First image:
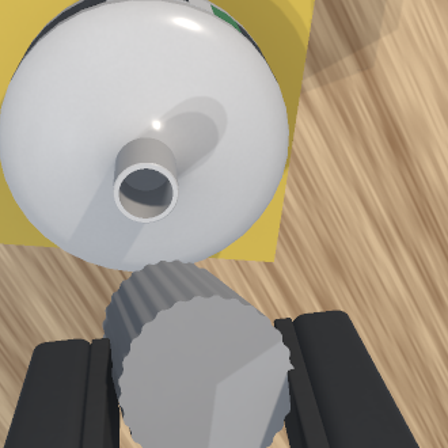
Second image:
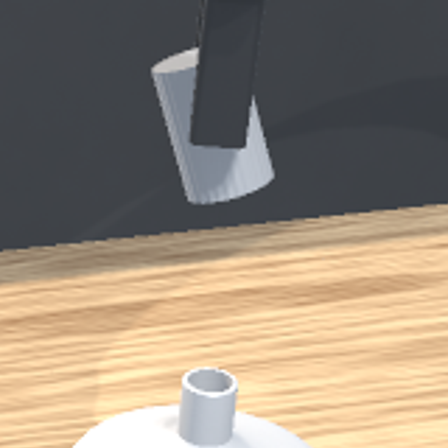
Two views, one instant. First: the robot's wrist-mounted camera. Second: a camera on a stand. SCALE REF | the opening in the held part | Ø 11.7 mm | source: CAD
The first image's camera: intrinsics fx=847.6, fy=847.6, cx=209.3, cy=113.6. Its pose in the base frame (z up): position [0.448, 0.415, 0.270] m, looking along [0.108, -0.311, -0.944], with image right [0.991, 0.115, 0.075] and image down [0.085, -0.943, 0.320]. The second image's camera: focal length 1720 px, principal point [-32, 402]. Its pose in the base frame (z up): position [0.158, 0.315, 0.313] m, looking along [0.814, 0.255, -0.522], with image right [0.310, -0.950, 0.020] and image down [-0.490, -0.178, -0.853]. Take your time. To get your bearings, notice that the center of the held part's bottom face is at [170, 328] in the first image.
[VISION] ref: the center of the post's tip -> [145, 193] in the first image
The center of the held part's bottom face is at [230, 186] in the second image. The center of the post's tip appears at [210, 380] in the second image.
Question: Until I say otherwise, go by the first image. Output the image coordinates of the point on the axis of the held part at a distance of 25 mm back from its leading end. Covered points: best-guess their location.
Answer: [207, 384]
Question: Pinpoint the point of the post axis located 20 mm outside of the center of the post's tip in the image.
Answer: [146, 250]
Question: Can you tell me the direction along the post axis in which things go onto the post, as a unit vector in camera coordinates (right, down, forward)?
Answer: [-0.08, -0.32, 0.94]
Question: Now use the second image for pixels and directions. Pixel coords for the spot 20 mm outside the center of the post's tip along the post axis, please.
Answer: [220, 291]
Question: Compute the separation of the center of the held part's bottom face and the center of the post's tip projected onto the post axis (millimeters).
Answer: 41 mm
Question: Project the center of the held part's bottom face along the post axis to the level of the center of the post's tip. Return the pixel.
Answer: [210, 373]
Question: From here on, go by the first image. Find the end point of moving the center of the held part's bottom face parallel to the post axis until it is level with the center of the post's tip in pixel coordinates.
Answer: [162, 191]
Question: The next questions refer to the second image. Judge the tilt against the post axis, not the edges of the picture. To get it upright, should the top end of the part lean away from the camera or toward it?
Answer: toward
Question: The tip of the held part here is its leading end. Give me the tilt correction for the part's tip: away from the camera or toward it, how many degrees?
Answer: Away from the camera, 7.5°
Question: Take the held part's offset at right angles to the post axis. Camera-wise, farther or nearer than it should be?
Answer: Farther
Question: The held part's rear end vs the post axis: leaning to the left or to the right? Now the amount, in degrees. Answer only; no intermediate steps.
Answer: left, 20.5°
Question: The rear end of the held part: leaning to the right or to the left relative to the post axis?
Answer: left
